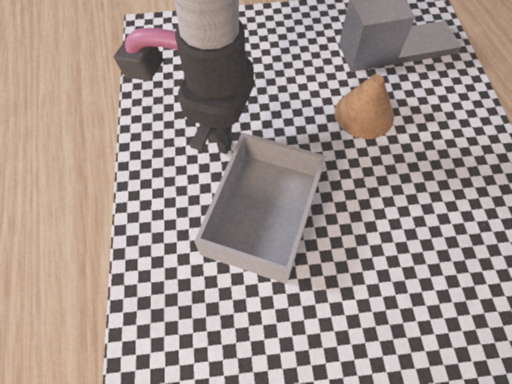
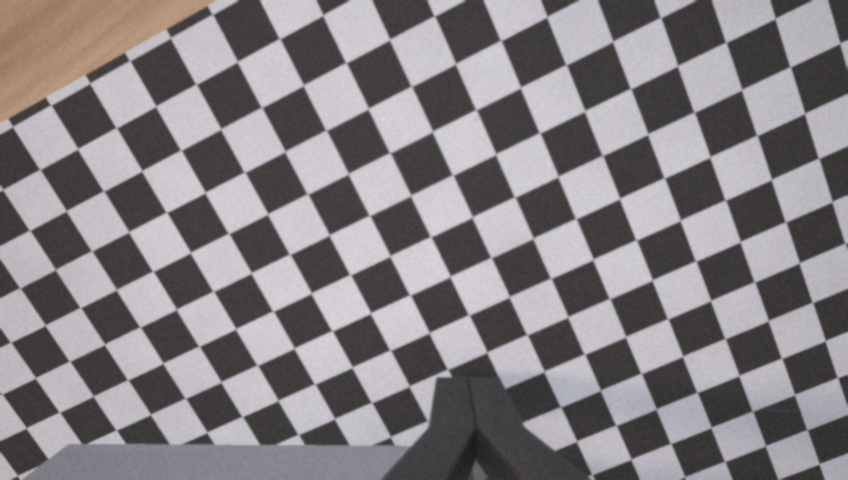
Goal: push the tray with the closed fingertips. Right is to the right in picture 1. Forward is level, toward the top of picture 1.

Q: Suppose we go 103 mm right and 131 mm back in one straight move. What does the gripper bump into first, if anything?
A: The tray
